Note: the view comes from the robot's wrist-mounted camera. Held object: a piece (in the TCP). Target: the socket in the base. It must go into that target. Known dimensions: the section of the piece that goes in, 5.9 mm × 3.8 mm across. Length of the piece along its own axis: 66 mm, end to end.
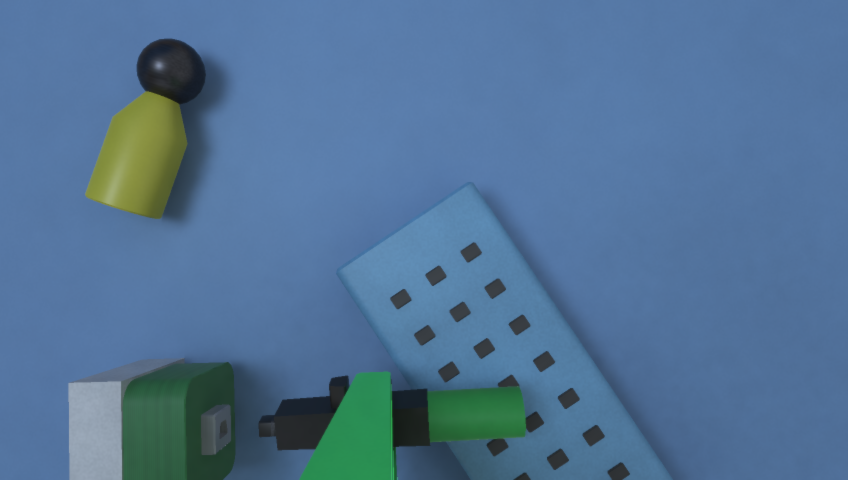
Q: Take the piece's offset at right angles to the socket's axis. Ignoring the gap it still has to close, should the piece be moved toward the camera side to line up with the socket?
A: No
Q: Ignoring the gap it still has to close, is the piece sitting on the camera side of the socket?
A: Yes
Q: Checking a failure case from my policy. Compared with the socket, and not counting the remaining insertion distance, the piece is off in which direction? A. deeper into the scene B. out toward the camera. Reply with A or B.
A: B
